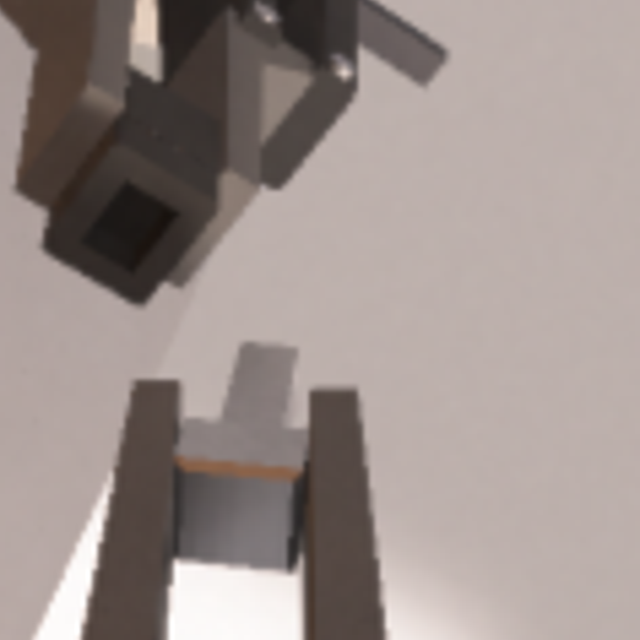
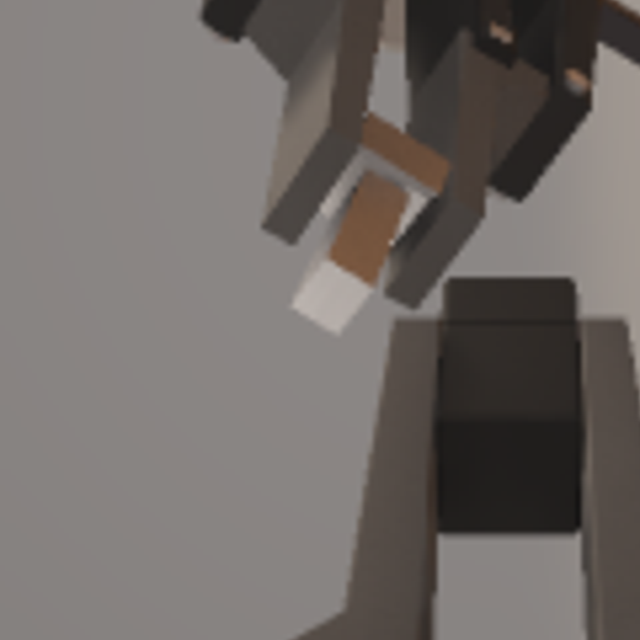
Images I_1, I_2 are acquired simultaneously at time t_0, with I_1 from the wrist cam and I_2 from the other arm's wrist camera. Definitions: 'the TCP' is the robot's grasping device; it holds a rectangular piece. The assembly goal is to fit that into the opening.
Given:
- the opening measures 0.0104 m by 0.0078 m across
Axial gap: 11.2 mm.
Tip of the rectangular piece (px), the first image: (268, 379)
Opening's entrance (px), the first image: (129, 227)
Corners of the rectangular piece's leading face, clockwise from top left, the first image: (241, 341), (299, 347), (295, 416), (238, 410)
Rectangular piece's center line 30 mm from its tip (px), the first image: (236, 516)
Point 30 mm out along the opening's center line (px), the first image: (115, 365)
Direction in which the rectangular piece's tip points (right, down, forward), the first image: [0.11, -0.36, 0.93]
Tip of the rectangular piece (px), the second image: (331, 297)
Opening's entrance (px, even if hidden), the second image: (509, 339)
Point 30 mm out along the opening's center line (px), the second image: (509, 197)
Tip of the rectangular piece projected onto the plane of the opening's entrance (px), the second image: (323, 354)
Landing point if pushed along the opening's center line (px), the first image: (266, 329)

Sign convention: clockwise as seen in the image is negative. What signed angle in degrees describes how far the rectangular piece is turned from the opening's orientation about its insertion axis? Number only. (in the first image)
33

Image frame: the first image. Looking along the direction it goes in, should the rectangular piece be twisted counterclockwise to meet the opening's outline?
No.

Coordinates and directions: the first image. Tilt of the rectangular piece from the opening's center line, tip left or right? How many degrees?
Right, 8 degrees

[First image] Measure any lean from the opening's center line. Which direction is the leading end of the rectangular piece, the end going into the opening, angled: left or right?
right

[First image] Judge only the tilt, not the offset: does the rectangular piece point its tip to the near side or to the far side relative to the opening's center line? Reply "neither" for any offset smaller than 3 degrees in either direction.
Far side

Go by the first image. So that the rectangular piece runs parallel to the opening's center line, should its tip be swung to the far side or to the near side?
Near side

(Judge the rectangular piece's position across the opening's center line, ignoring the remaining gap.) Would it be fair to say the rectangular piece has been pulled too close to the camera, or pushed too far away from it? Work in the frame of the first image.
pushed
